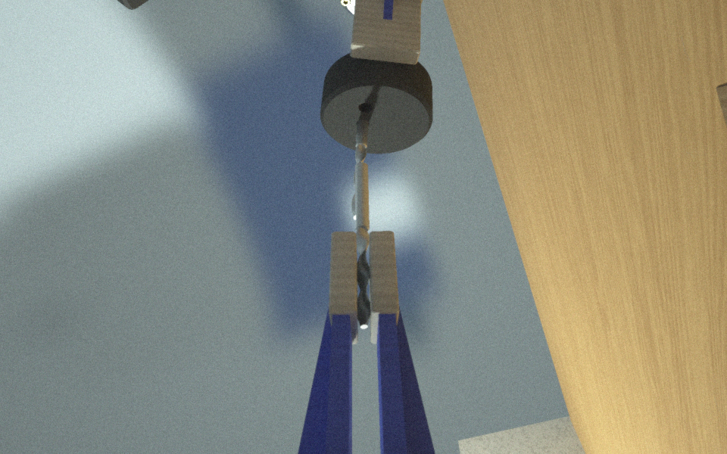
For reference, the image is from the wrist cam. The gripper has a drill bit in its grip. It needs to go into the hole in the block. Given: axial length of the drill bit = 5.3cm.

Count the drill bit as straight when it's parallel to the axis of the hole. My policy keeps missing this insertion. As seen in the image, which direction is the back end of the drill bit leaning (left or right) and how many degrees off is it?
Right, 4 degrees

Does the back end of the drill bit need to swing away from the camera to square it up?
Yes

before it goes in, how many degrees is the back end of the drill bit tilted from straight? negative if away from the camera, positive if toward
+3°

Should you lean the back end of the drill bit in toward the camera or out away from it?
away

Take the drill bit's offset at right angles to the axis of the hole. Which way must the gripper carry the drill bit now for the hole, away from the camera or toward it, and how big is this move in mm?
Away from the camera, 4.2 mm.
